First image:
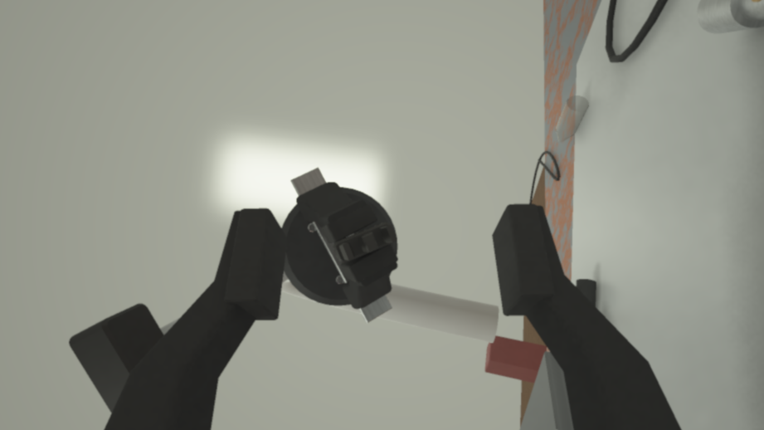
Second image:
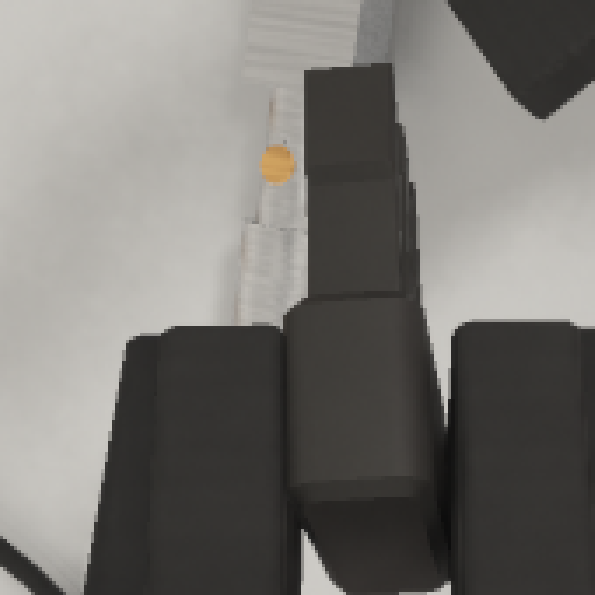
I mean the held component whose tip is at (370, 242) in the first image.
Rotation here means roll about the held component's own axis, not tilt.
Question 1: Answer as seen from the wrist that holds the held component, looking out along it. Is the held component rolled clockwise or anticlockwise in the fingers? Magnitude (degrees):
6° anticlockwise
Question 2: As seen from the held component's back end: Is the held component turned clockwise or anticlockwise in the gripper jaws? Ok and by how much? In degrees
6° anticlockwise
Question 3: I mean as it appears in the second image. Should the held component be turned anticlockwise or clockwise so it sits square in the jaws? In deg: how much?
6° clockwise
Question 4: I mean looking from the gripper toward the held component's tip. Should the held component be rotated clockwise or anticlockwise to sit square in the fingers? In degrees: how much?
6° clockwise
